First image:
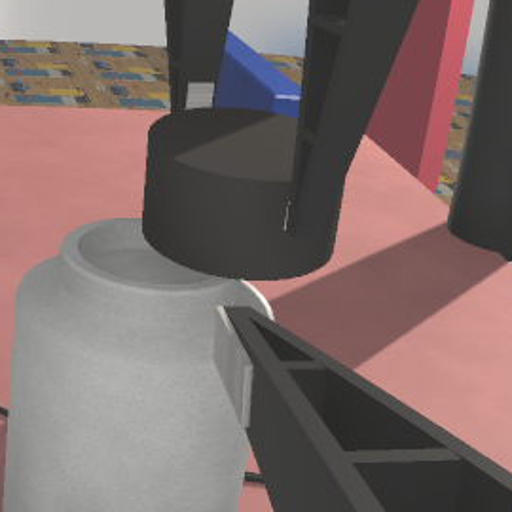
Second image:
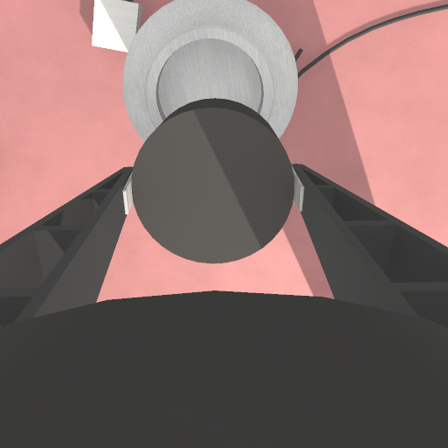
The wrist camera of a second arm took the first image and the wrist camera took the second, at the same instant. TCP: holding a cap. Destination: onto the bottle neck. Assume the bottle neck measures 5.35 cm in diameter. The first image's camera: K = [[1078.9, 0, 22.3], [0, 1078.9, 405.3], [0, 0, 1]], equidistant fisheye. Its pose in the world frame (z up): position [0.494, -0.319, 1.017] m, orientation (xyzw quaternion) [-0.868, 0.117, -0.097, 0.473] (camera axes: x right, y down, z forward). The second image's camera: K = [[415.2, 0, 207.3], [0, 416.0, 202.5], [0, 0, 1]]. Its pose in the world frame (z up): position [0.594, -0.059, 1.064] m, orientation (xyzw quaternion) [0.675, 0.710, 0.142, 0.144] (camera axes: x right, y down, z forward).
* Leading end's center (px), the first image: (238, 234)
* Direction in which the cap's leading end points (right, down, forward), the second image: [0.05, -0.34, 0.94]
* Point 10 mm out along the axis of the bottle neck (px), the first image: (156, 220)

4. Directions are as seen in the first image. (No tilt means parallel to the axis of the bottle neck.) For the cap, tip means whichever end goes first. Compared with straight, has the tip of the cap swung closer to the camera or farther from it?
farther

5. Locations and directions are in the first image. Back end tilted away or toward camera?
toward

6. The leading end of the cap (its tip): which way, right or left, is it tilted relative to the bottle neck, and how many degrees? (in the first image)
Right, 2°

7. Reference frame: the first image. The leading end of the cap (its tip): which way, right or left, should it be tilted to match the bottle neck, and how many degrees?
Left, 2°
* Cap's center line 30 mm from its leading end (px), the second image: (212, 190)
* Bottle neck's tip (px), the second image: (209, 96)
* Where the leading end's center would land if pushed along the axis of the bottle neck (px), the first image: (237, 241)

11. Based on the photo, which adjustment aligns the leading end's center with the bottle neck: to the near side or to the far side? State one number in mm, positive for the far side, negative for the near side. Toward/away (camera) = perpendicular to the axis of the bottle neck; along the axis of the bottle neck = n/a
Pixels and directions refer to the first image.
-17.5
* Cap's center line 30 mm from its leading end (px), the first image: (248, 143)
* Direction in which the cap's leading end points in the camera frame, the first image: [-0.01, 0.82, 0.58]
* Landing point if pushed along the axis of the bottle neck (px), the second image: (214, 166)
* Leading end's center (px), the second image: (214, 168)
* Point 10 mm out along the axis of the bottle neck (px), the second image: (209, 100)
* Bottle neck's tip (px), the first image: (152, 251)
